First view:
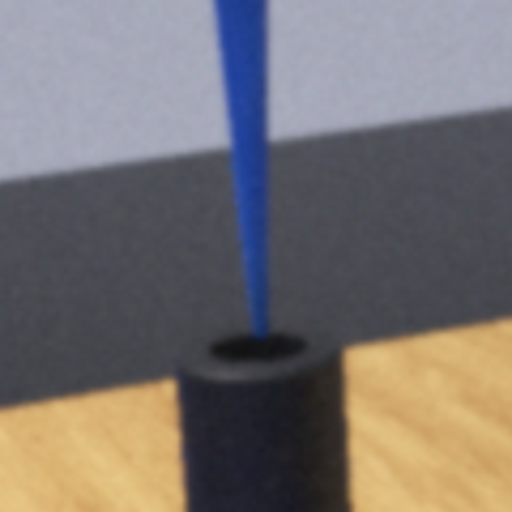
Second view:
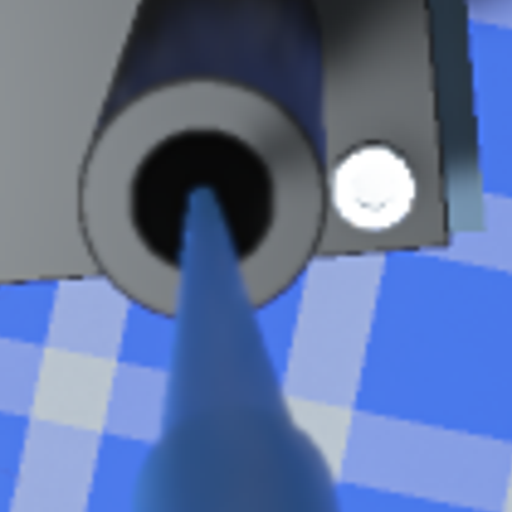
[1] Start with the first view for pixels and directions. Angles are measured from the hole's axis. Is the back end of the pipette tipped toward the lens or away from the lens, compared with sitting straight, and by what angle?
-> Toward the lens, 3.8°
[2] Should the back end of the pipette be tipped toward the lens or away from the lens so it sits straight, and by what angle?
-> Away from the lens, 3.8°
